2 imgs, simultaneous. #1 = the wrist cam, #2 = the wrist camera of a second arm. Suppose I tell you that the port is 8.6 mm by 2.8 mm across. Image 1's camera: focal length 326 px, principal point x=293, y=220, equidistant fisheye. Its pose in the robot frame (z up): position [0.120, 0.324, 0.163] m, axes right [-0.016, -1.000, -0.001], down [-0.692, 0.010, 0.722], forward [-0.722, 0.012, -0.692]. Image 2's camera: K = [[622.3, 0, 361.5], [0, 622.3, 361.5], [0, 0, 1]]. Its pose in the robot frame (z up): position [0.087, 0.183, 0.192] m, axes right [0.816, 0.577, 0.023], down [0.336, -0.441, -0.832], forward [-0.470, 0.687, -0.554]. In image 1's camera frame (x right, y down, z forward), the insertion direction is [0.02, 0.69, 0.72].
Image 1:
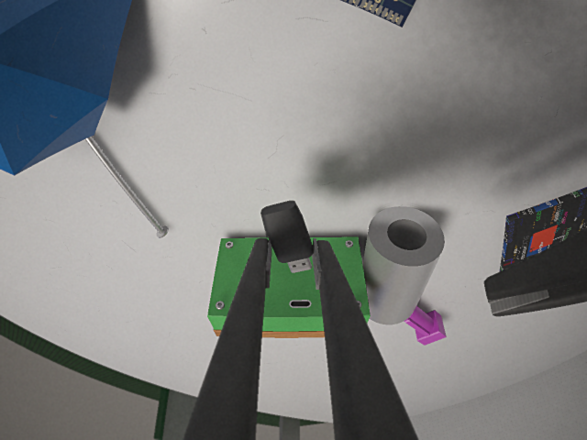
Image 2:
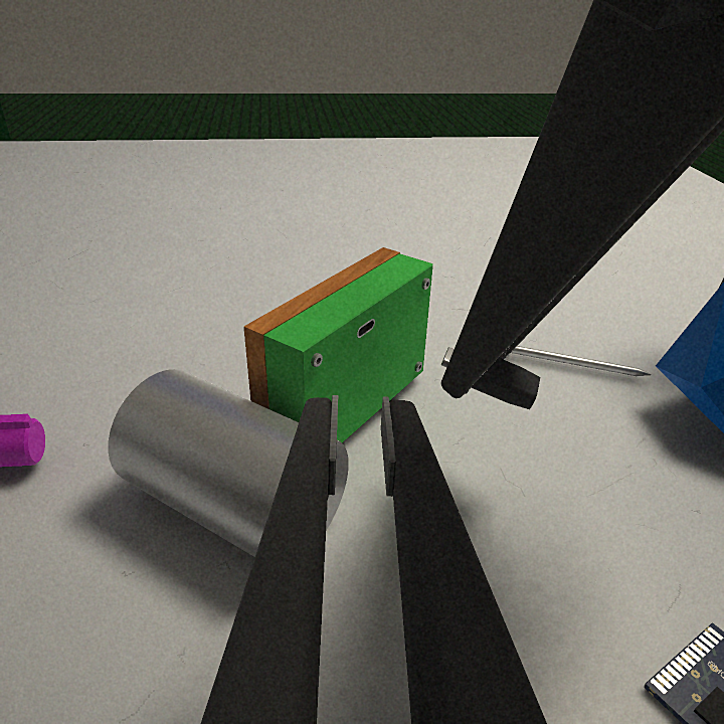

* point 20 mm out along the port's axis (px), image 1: x=300, y=279
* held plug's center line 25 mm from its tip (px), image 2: x=525, y=389
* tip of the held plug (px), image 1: x=301, y=269
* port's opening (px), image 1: x=300, y=303
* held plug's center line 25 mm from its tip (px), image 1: x=280, y=214
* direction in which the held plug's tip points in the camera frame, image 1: [0.29, 0.81, 0.50]

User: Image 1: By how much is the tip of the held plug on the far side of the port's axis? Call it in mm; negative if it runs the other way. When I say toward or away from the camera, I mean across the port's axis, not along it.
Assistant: -1.0

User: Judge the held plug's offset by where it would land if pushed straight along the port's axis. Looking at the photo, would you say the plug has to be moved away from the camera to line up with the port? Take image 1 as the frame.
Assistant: Yes
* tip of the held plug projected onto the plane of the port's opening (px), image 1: x=301, y=305
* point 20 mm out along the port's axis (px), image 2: x=420, y=348
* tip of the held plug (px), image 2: x=444, y=355

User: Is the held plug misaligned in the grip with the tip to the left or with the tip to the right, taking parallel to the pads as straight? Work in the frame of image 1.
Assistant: right

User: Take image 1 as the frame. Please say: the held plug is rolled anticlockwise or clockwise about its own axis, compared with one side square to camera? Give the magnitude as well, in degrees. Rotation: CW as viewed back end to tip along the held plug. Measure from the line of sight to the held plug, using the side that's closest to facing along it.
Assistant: clockwise, 15 degrees
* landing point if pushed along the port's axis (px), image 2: x=365, y=325

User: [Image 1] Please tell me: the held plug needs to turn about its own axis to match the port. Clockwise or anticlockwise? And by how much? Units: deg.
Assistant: 0 degrees
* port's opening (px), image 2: x=366, y=328

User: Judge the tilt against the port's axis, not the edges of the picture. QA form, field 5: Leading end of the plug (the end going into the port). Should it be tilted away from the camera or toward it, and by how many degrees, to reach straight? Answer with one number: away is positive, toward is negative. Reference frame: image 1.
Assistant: 14°

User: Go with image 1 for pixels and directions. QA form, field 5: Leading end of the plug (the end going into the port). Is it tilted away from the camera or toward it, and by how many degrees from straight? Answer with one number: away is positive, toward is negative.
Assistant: -14°

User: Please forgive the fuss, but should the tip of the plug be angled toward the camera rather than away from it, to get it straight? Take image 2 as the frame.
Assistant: No
